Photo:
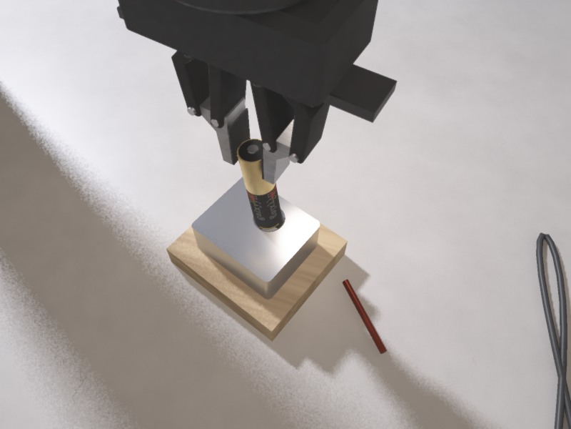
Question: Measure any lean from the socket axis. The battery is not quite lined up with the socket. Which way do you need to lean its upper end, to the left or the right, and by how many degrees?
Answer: To the right, 6°
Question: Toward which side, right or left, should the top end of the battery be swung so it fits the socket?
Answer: right
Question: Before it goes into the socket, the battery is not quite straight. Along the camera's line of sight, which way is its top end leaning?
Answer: Away from the camera
